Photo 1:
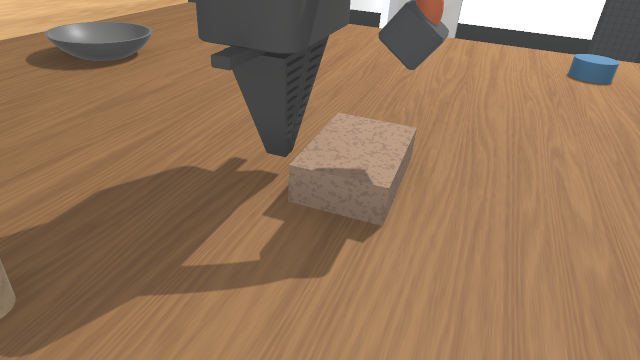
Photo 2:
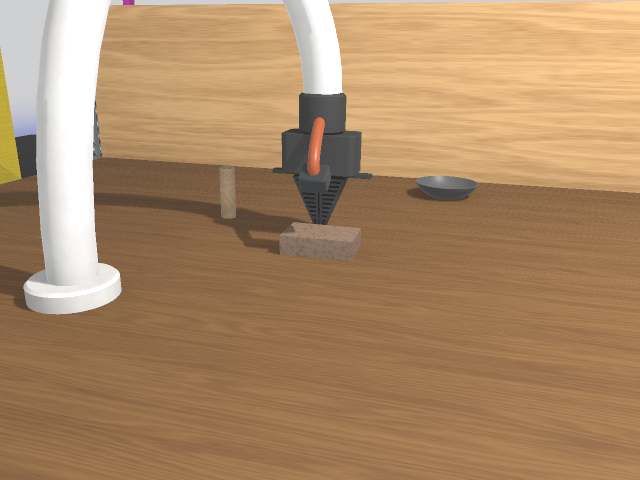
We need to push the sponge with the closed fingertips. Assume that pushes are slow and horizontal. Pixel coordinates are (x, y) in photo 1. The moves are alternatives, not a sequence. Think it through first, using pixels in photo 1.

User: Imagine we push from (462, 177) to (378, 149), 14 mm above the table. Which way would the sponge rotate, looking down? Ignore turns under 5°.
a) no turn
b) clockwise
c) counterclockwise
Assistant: Center of mass: (357, 161)
Looking along the push, its line passes 24 mm right of the center of mass.
Pushing on the right turns it counterclockwise.
Answer: c

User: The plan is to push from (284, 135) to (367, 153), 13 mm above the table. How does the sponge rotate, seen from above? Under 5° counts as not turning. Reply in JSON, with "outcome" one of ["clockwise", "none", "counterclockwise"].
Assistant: Center of mass: (357, 161)
Looking along the push, its line passes 15 mm left of the center of mass.
Pushing on the left turns it clockwise.
Answer: {"outcome": "clockwise"}

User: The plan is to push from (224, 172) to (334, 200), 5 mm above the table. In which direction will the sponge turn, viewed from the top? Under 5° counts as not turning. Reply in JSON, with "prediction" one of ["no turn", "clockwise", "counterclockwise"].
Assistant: Center of mass: (357, 161)
Looking along the push, its line passes 40 mm right of the center of mass.
Pushing on the right turns it counterclockwise.
Answer: {"prediction": "counterclockwise"}

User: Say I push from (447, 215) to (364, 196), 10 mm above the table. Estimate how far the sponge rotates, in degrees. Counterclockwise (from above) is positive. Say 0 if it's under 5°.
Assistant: Center of mass: (357, 161)
Looking along the push, its line passes 36 mm left of the center of mass.
Pushing on the left turns it clockwise.
Answer: -19

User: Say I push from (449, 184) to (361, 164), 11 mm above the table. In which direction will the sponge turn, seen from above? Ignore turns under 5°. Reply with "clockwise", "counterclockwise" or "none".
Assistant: Center of mass: (357, 161)
The line of the push goes through the center of mass.
That leaves almost no lever to turn it.
Answer: none

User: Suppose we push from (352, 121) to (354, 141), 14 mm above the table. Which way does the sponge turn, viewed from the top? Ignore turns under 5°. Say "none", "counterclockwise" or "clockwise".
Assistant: Center of mass: (357, 161)
Looking along the push, its line passes 1 mm right of the center of mass.
That leaves almost no lever to turn it.
Answer: none
